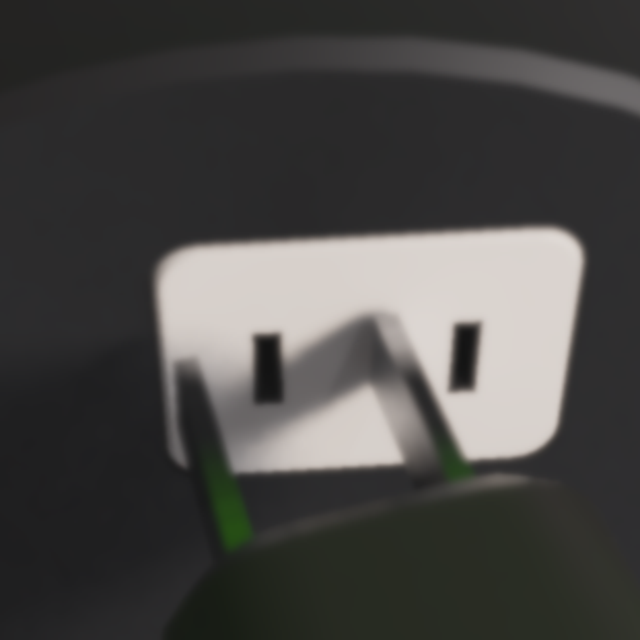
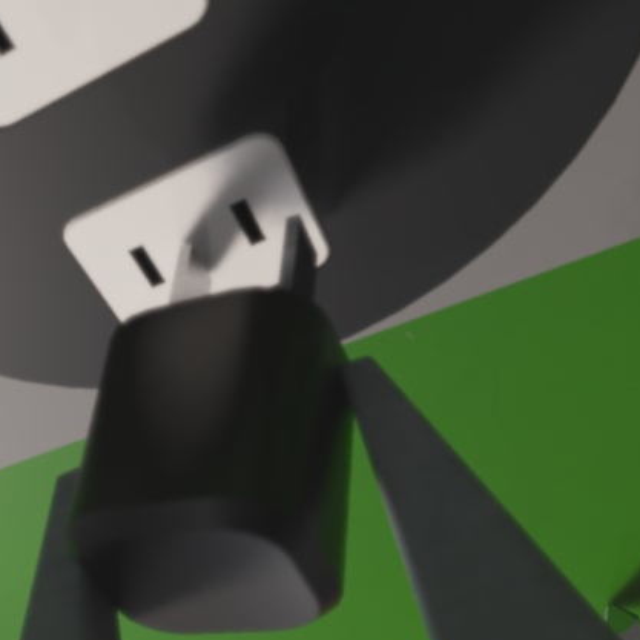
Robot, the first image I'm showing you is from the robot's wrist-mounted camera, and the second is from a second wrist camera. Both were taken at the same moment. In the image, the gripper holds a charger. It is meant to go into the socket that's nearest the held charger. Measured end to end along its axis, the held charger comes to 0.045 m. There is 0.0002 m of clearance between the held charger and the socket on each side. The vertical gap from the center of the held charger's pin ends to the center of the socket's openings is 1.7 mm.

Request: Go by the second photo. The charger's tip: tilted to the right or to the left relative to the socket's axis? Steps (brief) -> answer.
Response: Tip at (248, 248)
30 mm back along its center line: (216, 454)
If it were straight, that would be at (282, 443)
The difference has a component of 66.9 px to the left
At about 10.52 px/mm, that's 66.9 / 10.52 = 6.4 mm
Its back end leans asin(6.4 / 30) = 12° that way, so its tip points to the right
So: Right
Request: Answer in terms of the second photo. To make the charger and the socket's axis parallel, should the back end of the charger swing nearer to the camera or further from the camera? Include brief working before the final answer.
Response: If it were straight, the charger would be seen about 40° from end-on
It's seen about 43° from end-on
Its back end leans 43 - 40 = 3° further from the camera, so its tip points nearer to the camera
So: Nearer
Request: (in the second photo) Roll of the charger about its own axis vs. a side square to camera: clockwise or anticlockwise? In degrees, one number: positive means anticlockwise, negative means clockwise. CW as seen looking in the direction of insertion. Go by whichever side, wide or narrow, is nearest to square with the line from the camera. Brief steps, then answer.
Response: Across its tip, its midline runs from (190, 263) to (309, 231)
Square to the camera, that would run from (186, 242) to (311, 254)
So it's rolled about 27° anticlockwise
So: 27
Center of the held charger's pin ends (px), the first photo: (285, 365)
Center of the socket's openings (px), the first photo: (366, 363)
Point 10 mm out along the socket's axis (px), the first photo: (386, 494)
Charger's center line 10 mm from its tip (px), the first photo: (334, 499)
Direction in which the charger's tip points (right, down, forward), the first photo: [-0.27, -0.56, 0.78]
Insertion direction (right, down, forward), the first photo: [-0.06, -0.56, 0.83]
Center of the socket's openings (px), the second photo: (196, 245)
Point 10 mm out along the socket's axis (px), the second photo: (203, 302)
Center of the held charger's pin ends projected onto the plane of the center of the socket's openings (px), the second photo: (246, 239)
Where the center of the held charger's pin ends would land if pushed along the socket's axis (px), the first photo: (283, 345)
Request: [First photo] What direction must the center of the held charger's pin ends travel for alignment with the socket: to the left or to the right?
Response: Right
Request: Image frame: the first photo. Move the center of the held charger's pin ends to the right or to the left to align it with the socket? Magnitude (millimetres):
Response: 5.1 mm right
